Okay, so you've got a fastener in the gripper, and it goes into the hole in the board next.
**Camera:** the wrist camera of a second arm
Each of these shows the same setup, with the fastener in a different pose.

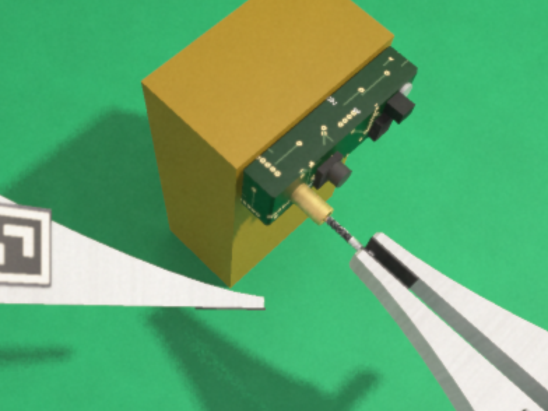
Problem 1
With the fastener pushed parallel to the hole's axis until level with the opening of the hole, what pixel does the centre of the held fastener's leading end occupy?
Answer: (326, 217)

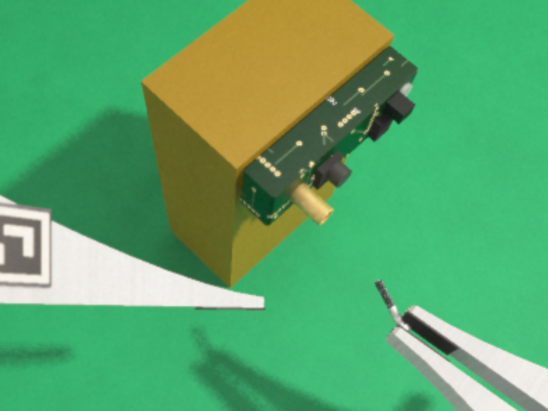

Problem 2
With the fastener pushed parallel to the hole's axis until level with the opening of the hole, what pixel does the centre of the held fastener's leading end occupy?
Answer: (321, 230)

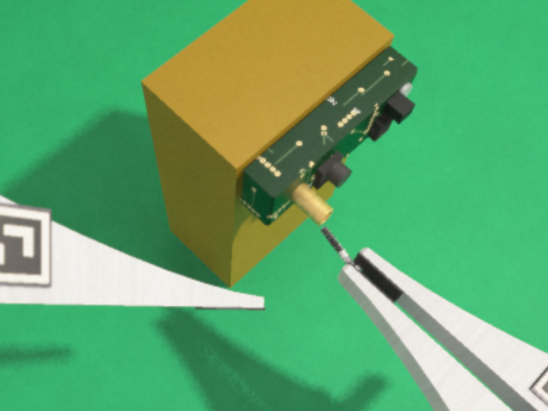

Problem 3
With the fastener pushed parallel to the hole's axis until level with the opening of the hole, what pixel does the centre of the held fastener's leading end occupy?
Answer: (322, 227)

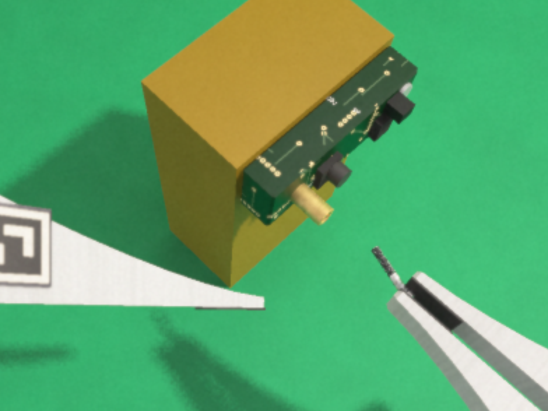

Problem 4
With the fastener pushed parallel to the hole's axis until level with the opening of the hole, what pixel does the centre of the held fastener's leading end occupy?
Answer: (330, 208)

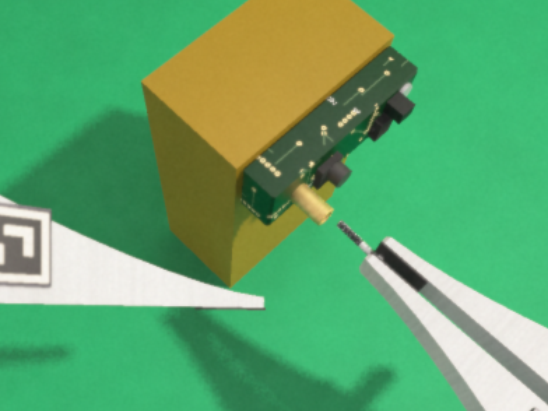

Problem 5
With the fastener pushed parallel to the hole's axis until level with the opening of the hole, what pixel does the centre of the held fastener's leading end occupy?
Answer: (331, 216)

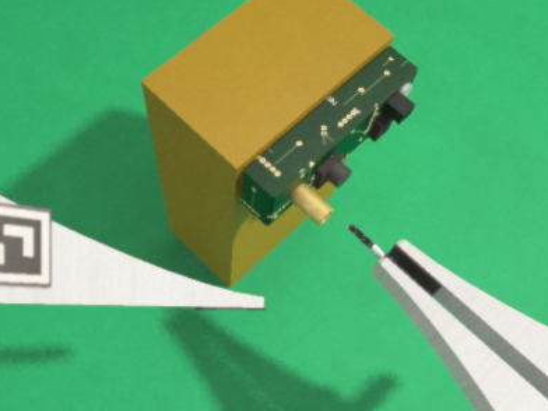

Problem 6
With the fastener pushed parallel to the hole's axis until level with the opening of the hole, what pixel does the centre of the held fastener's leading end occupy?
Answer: (332, 210)

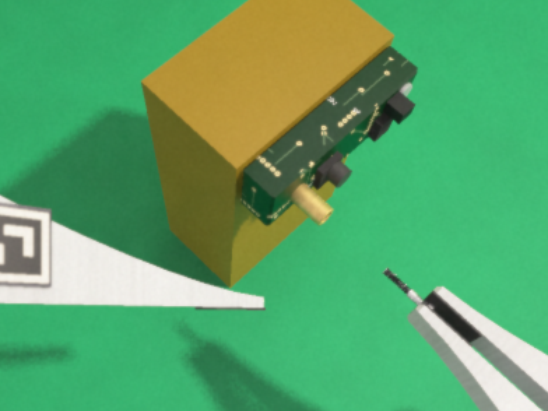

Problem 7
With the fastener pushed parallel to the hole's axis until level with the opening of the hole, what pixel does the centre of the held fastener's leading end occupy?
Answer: (326, 217)

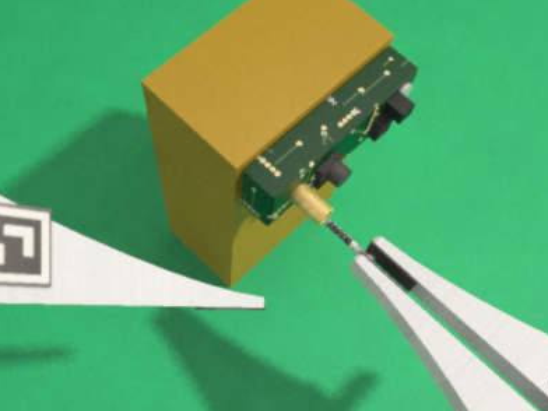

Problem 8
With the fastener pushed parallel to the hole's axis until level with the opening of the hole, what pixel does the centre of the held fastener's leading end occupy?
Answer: (325, 220)
